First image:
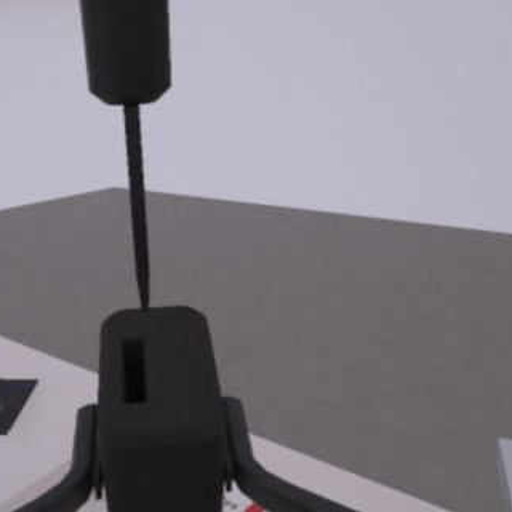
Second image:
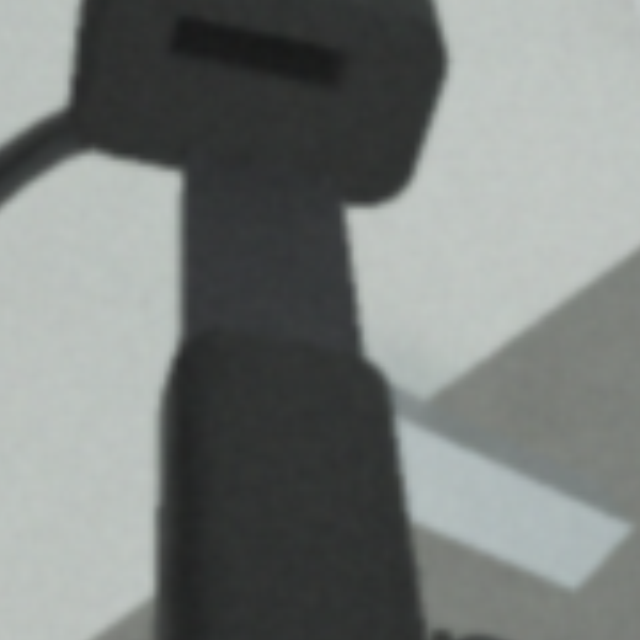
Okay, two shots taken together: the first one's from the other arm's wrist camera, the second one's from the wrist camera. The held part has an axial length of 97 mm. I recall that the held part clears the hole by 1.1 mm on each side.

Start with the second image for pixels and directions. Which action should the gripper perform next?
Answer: Move the held part 3.1 mm closer to the camera. Then slide it straight in.

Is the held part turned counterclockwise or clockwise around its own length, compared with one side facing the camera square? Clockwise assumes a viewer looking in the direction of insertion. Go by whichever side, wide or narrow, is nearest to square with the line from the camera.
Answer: Clockwise
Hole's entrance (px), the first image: (133, 367)
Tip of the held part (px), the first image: (144, 286)
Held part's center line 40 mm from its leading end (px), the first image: (129, 75)
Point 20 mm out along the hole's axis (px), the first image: (127, 286)
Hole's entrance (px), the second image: (256, 54)
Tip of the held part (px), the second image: (260, 168)
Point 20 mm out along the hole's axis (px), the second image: (262, 144)
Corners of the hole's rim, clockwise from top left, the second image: (178, 17), (344, 53), (333, 90), (168, 55)
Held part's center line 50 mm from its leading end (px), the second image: (279, 479)
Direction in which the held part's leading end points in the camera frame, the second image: [-0.03, -0.45, 0.89]
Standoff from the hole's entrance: 19.2 mm
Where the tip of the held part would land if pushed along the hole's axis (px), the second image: (255, 80)
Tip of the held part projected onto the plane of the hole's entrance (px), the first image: (148, 364)

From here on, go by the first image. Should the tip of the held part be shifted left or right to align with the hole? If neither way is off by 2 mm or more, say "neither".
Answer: Left

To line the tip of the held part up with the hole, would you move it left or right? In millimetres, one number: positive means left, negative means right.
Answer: 3.1

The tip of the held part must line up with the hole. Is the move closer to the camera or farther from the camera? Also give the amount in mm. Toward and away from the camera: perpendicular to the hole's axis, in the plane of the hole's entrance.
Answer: Closer, 0.6 mm
